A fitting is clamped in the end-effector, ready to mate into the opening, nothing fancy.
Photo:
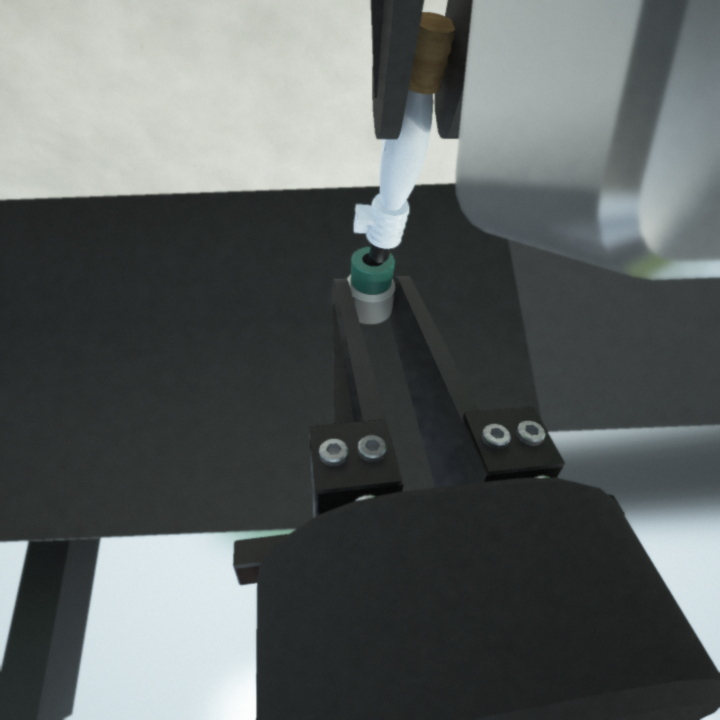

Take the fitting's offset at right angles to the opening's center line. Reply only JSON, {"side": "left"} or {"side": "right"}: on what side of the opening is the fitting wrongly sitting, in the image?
{"side": "right"}
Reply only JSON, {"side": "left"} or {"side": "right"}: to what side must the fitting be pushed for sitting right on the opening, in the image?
{"side": "left"}
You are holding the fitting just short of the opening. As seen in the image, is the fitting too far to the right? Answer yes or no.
Yes
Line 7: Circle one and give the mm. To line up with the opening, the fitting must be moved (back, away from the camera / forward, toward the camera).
Back, away from the camera, 4.7 mm
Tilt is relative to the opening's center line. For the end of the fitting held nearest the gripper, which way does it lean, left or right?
right
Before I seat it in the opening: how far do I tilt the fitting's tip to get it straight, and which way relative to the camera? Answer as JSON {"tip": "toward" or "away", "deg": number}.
{"tip": "toward", "deg": 6.5}
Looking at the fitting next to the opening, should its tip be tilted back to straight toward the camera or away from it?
Its tip should be tilted back toward the camera.
